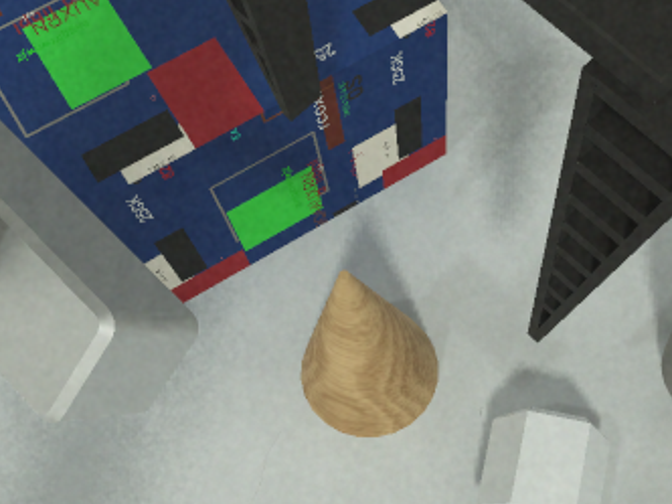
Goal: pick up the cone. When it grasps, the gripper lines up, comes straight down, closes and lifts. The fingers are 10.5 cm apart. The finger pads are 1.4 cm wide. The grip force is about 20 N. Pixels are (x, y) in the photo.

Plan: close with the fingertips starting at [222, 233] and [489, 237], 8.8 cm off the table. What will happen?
The fingers miss it, and close on air.
